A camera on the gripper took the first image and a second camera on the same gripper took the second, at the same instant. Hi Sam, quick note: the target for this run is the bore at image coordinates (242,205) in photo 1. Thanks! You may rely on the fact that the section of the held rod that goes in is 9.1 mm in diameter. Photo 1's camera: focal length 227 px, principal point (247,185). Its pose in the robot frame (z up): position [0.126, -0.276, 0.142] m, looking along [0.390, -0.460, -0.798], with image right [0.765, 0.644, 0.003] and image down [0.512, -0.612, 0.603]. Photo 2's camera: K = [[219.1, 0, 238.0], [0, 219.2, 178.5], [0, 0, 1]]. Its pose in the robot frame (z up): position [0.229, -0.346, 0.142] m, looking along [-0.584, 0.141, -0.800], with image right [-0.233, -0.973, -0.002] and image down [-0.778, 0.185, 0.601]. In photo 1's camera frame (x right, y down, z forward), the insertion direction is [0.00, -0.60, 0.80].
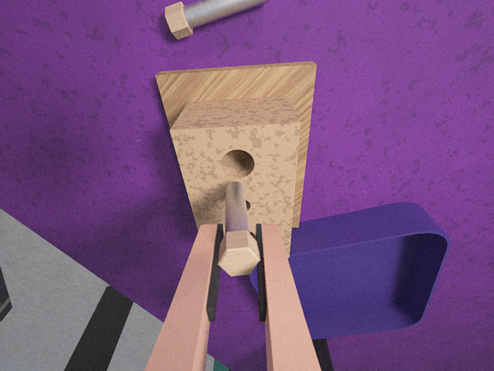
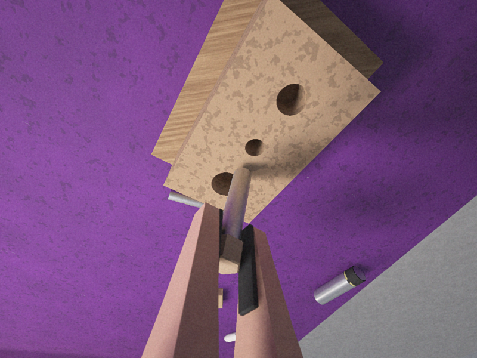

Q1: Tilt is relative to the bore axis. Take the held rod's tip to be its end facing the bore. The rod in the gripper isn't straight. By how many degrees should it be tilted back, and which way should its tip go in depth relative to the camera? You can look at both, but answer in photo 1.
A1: 10°, tip toward the camera

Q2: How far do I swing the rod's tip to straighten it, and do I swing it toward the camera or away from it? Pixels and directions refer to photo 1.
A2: 10°, toward the camera

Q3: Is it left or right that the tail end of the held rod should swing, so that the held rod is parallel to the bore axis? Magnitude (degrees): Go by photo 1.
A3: Left, 4 deg

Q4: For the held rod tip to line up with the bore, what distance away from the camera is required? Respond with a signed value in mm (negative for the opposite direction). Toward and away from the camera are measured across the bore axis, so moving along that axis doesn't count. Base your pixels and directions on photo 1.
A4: 14

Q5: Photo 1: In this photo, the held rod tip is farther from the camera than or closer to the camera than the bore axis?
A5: Closer
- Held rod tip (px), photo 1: (234,189)
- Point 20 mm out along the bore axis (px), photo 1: (241,234)
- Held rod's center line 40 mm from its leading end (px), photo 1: (238,245)
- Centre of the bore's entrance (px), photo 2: (254,147)
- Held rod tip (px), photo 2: (242,174)
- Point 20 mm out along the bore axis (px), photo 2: (257,172)
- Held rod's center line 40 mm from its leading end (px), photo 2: (226,245)
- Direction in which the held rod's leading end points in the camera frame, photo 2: [0.16, -0.66, 0.73]
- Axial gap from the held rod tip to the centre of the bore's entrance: 3 mm
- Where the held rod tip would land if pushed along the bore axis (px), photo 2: (242,170)
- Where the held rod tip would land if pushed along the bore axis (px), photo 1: (235,185)

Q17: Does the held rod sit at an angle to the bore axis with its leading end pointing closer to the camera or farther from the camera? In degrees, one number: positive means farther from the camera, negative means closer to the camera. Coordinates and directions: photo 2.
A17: -5
